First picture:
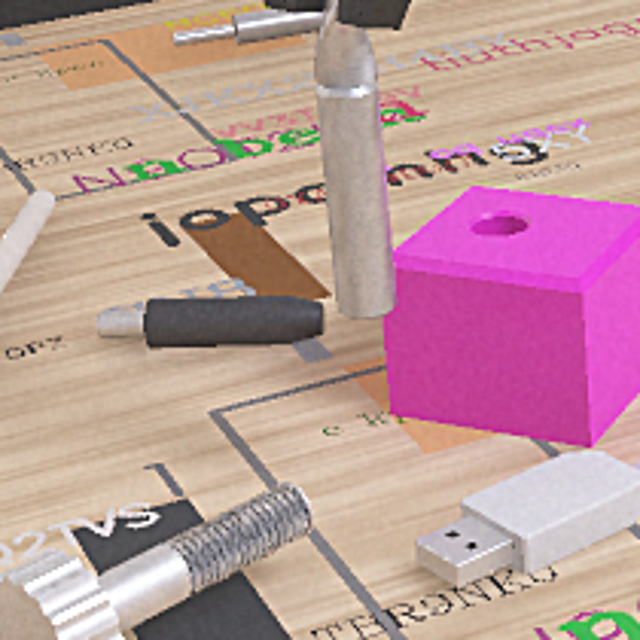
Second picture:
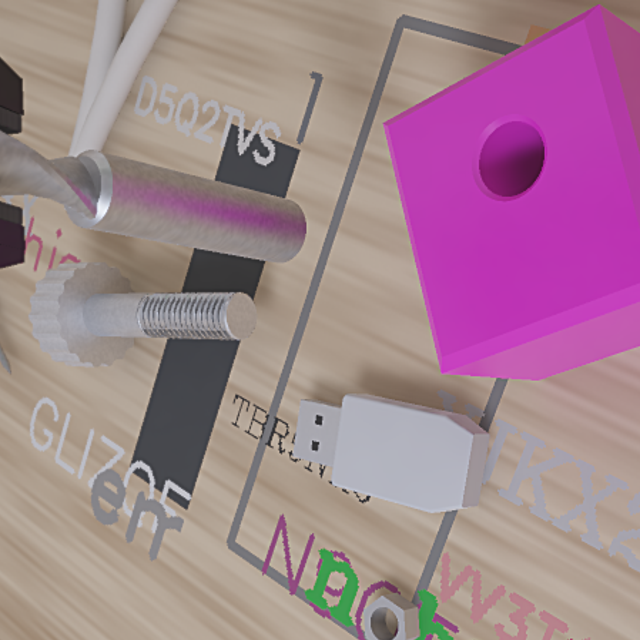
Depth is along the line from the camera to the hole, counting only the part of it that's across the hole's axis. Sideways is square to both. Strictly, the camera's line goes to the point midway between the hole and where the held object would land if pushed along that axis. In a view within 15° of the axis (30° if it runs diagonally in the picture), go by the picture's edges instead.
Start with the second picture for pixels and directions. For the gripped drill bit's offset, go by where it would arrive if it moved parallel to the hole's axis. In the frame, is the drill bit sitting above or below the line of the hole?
Below

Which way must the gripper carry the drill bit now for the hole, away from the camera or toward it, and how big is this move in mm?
Toward the camera, 38.4 mm.

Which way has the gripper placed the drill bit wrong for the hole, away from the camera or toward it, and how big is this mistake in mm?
Away from the camera, 38.4 mm.

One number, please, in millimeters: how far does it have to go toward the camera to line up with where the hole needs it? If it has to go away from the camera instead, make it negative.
+38.4 mm
